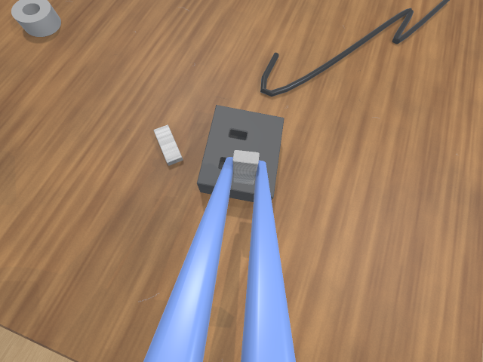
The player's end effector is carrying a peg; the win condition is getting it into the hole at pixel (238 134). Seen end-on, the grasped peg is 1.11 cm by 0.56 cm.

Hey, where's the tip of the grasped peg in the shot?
(244, 178)
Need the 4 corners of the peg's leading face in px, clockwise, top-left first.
(234, 173), (254, 175), (253, 184), (233, 182)
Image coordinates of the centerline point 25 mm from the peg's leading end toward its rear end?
(245, 159)
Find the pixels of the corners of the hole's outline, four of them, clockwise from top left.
(230, 128), (247, 131), (245, 139), (228, 136)
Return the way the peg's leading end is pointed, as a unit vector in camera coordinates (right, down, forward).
[-0.01, 0.33, 0.94]
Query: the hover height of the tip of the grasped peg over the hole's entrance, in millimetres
13.8 mm
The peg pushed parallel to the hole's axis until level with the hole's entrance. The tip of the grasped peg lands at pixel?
(242, 186)
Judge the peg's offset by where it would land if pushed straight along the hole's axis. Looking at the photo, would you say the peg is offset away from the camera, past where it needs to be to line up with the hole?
No
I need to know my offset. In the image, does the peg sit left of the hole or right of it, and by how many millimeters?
Right of it, 7.9 mm
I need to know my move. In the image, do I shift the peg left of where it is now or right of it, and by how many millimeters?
Left of it, 7.9 mm
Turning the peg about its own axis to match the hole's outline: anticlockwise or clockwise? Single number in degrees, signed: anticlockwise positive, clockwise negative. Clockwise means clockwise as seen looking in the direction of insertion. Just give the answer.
-3
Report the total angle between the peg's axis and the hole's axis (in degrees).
3 degrees
